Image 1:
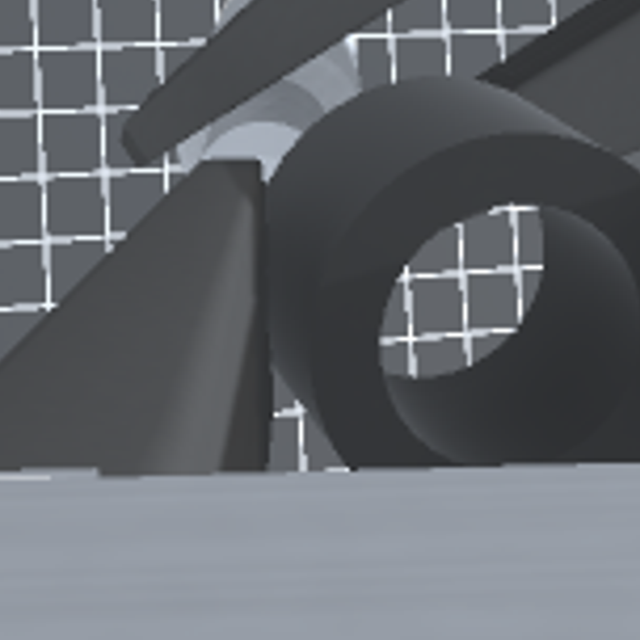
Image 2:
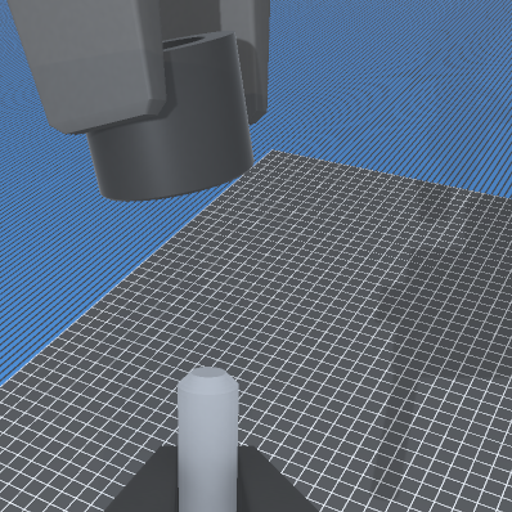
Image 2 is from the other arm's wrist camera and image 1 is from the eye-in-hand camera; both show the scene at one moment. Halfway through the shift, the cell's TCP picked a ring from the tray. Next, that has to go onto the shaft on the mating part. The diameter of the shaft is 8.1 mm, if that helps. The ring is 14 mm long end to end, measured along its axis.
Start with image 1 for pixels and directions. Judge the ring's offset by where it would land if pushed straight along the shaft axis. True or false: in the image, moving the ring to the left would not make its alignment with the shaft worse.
True
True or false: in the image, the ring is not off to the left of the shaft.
True
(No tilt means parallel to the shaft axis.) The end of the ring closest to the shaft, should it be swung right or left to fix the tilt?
It should be swung right.
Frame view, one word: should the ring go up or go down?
down
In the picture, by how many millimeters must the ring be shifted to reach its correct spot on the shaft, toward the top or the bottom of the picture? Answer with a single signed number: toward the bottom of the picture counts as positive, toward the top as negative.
+1 mm
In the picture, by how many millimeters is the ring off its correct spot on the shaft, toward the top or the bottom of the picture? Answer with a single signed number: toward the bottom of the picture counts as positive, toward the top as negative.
-1 mm
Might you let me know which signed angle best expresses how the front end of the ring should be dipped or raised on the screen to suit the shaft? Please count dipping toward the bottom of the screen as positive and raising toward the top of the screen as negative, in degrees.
+4.2°
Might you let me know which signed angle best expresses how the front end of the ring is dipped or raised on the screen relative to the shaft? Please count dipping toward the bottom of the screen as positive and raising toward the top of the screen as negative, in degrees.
-4.2°
